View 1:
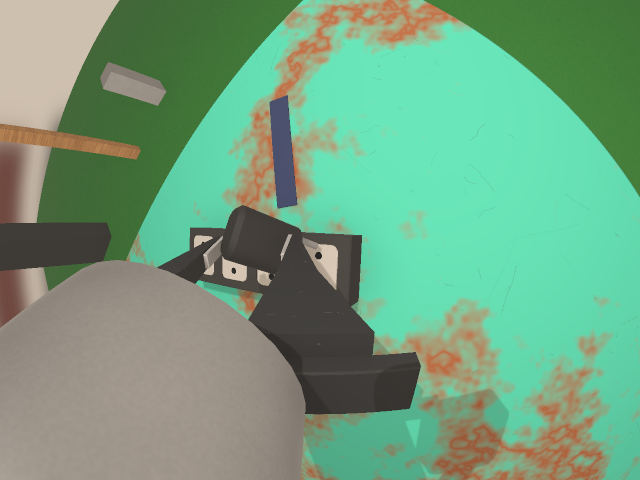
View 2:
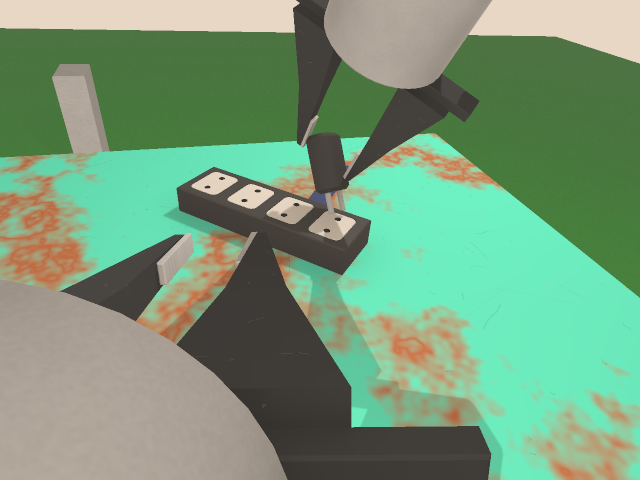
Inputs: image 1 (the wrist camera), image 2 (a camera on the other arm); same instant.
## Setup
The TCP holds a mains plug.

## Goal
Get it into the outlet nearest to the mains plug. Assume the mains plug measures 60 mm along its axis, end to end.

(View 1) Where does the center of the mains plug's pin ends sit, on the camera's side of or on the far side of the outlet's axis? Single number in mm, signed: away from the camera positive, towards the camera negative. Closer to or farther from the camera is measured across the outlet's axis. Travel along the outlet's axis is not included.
-2.2

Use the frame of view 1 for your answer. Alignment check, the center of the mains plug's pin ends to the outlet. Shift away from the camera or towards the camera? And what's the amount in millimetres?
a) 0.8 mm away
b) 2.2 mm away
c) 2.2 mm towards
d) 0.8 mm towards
b

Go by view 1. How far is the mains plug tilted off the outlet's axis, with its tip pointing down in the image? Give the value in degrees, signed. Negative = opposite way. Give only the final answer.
+26

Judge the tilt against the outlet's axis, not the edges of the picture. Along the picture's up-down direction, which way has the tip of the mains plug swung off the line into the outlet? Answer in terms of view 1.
Downward

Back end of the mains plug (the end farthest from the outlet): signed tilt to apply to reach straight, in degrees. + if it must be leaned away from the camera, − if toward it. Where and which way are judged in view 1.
-22°

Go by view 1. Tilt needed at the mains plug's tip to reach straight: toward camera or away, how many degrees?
Away, 22°
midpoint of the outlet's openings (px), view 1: (318, 269)
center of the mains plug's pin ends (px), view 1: (313, 260)
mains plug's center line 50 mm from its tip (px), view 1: (244, 236)
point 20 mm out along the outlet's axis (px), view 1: (303, 273)
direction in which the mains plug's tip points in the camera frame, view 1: [0.76, 0.31, 0.57]
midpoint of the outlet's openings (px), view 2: (332, 224)
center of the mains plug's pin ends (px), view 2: (337, 212)
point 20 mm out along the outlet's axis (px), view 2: (334, 202)
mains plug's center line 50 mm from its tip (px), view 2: (324, 147)
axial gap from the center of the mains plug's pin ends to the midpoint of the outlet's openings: 7.8 mm
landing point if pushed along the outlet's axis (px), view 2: (336, 220)
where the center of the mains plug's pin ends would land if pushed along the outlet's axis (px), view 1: (318, 259)

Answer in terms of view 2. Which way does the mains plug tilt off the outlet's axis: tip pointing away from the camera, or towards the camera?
towards

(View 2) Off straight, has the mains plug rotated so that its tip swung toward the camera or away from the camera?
Toward the camera
